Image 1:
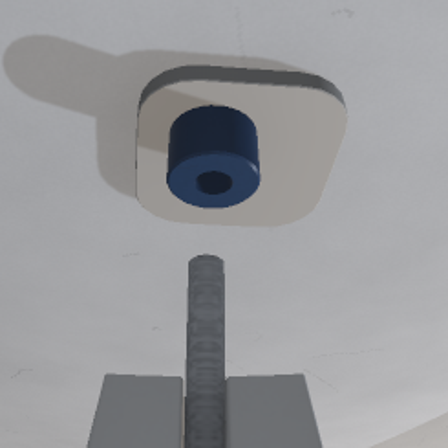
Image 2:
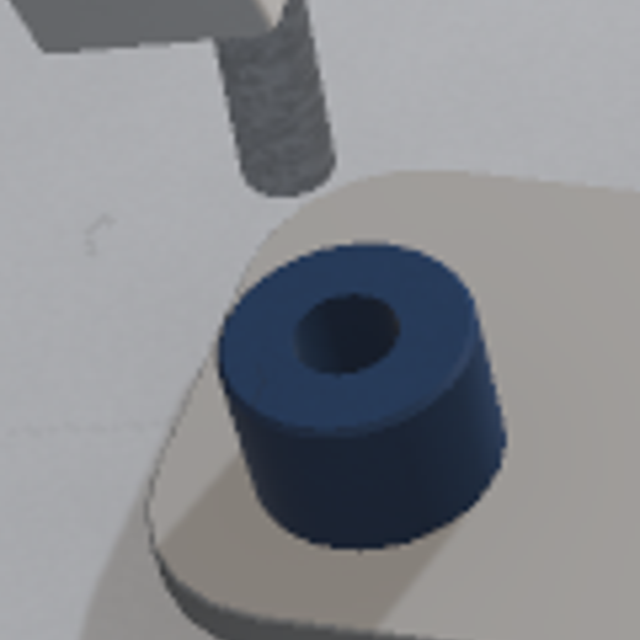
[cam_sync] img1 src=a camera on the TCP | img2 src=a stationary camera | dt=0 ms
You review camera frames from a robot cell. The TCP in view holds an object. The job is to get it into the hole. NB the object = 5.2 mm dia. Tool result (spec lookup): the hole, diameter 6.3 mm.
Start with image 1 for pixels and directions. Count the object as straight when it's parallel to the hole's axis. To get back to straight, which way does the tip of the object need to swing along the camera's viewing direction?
Away from the camera
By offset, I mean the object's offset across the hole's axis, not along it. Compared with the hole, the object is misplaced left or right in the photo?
Left
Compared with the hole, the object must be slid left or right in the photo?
Right
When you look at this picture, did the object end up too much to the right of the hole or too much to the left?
left
